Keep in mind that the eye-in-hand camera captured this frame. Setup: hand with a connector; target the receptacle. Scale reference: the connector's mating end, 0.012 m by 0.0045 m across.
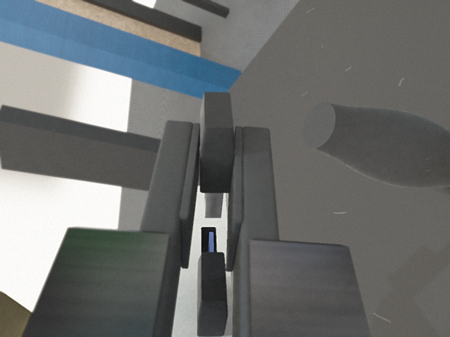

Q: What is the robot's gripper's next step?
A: It's lined up and straight, so push it straight in.

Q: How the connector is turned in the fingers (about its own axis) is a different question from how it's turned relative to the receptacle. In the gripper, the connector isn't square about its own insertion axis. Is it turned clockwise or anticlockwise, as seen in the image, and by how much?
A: anticlockwise, 5°

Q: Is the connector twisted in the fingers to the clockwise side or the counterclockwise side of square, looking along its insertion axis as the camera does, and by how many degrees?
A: the counterclockwise side, 5 degrees

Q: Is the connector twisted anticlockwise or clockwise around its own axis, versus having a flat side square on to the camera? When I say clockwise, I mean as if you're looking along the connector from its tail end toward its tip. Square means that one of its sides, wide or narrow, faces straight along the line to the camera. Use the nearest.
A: Anticlockwise
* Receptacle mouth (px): (208,243)
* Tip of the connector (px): (212,201)
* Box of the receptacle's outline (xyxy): [200, 226, 217, 261]
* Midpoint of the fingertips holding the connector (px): (215,153)
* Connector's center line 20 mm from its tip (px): (215,146)
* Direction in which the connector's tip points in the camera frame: [-0.06, 0.69, 0.72]
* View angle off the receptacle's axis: 32°
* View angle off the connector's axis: 39°

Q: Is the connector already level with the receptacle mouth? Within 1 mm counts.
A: No
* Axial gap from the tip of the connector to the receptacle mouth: 21.4 mm
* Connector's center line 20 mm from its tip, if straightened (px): (216,146)
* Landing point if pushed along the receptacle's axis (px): (209,243)
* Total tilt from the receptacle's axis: 0°
